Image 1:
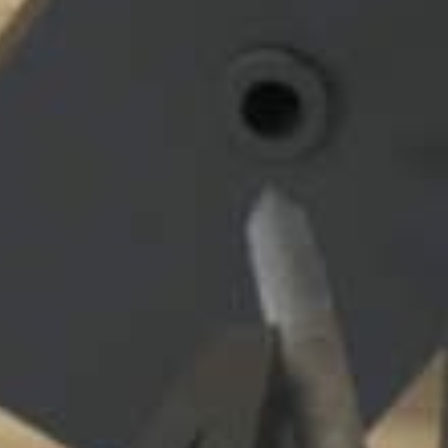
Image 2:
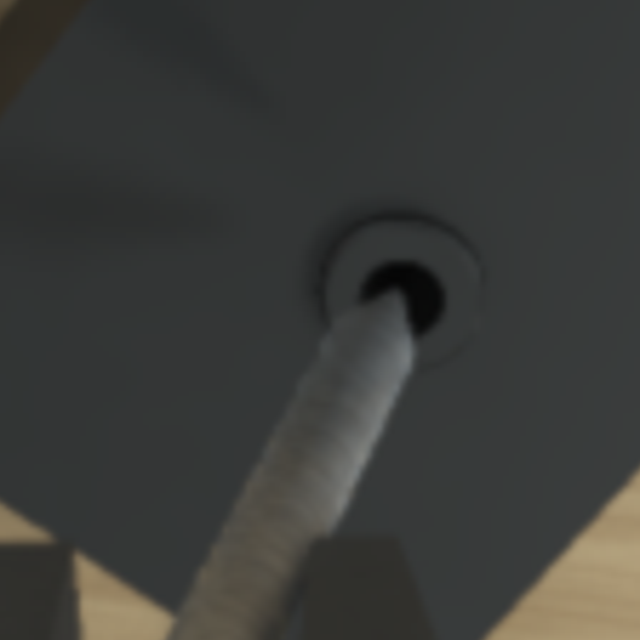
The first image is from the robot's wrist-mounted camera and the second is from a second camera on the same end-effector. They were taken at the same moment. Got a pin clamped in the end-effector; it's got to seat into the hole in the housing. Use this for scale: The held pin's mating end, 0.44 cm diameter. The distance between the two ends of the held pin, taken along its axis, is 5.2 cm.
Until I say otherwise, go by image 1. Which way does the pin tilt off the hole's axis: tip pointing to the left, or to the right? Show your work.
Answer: Tip at (270, 190)
30 mm back along its center line: (316, 392)
If it were straight, that would be at (227, 391)
The difference has a component of 88.0 px to the right
At about 16.06 px/mm, that's 88.0 / 16.06 = 5.5 mm
Its back end leans asin(5.5 / 30) = 11° that way, so its tip points to the left
So: Left
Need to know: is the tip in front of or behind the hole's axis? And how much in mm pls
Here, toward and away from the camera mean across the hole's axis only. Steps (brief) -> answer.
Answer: Image 1: tip at (270, 190), hole at (272, 110)
Image 2: tip at (395, 297), hole at (402, 300)
Let g be the gap along the axis, d the offset away from image 1's camera, and s the offset to the right in image 1
s ≈ 1.2 mm
In image 1 it looks 5.7 mm out along the axis: 0.4 g + 0.92 d - 0.01 s = 5.7
In image 2 it looks -0.1 mm out along the axis: 0.4 g - 0.89 d - 0.22 s = -0.1
Solving: g = 7.2 mm, d = 3.1 mm
So: 3.1 mm behind
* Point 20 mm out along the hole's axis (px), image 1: (245, 225)
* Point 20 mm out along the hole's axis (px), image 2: (400, 463)
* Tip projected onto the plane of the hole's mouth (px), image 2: (396, 244)
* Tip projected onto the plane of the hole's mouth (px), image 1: (278, 150)
